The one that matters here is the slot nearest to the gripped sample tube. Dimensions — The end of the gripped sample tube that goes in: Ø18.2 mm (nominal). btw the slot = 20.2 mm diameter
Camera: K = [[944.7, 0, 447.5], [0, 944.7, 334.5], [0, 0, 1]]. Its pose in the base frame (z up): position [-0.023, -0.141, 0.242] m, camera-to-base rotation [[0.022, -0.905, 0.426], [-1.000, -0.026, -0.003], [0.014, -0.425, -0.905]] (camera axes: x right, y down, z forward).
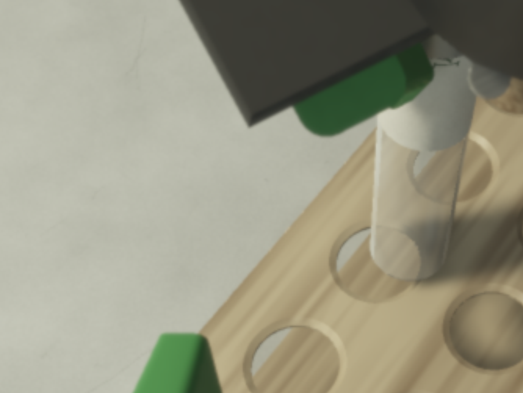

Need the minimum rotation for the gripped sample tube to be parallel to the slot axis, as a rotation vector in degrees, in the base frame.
[-5, -3, 0]
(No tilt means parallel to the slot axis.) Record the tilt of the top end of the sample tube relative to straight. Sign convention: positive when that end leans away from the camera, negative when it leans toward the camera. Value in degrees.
3°
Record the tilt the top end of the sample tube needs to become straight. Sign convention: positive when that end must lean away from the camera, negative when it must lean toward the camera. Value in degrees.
-3°
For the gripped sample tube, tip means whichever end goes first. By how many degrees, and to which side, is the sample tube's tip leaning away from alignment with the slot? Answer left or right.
5 degrees, left
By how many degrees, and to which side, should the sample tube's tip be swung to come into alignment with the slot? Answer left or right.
5 degrees, right
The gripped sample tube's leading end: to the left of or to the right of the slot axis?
Right
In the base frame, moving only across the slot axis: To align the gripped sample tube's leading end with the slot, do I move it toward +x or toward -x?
-x
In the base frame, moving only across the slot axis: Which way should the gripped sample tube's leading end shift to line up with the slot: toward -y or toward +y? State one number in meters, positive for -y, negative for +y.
-0.0073
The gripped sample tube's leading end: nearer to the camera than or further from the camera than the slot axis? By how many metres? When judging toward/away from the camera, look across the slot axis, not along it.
Further, 0.0006 m
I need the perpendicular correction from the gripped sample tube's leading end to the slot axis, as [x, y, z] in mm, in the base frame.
[-1.5, 7.3, 0.0]
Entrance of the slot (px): (378, 259)
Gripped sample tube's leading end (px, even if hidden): (408, 250)
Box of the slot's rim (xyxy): [335, 223, 420, 297]
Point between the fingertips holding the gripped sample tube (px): (443, 7)
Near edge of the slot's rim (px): (380, 297)
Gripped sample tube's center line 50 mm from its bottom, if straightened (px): (402, 116)
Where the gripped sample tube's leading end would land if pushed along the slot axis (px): (408, 255)
